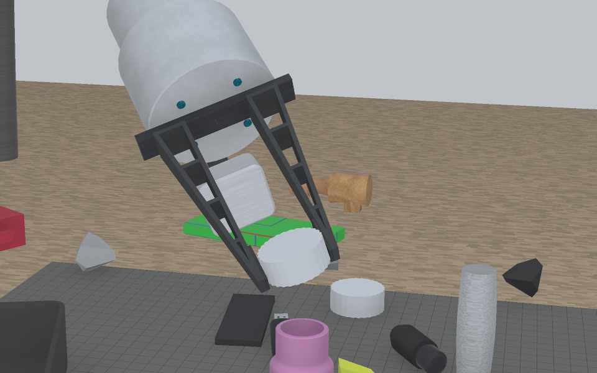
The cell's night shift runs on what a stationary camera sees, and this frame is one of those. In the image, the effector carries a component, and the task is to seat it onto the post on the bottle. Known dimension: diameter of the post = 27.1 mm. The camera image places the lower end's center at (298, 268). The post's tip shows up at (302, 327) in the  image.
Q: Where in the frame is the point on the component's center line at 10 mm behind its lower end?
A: (291, 251)
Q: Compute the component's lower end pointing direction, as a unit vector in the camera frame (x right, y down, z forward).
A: [0.30, 0.87, 0.38]
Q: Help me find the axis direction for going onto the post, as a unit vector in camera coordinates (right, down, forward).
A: [-0.01, 0.97, 0.26]
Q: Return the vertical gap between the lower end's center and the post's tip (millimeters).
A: 31.2
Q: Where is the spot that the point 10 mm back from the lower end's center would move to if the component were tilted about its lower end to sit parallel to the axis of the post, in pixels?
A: (298, 249)
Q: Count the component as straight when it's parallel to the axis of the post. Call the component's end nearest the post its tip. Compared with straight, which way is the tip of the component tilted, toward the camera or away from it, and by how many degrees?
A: Away from the camera, 9°
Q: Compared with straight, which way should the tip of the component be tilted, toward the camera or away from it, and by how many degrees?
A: Toward the camera, 9°
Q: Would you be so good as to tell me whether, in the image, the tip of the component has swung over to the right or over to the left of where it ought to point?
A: It has swung 18° over to the right.
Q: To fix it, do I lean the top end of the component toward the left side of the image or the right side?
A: Right side
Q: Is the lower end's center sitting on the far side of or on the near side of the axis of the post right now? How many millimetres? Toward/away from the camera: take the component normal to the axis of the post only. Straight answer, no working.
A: 1.8 mm to the far side
